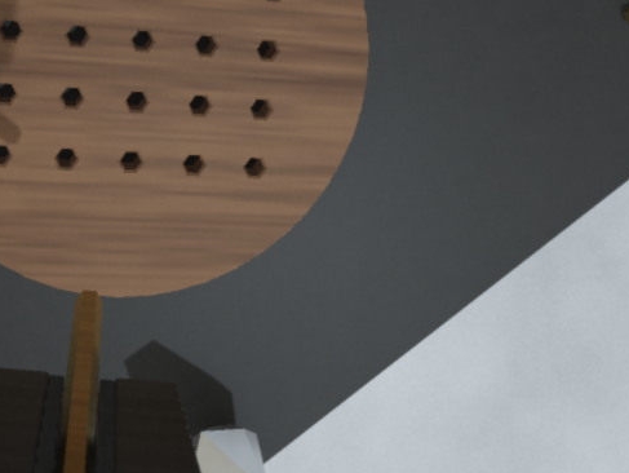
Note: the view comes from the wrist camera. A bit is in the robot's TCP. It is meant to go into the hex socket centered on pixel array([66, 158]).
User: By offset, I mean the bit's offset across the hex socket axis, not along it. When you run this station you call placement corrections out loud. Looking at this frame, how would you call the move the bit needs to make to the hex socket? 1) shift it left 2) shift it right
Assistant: 1
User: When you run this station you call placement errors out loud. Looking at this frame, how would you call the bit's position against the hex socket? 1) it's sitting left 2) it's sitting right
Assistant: 2
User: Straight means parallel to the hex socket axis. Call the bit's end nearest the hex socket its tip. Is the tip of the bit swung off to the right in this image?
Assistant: Yes.
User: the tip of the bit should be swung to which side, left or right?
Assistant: left
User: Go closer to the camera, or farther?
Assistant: Closer.
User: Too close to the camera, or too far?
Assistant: Too far.
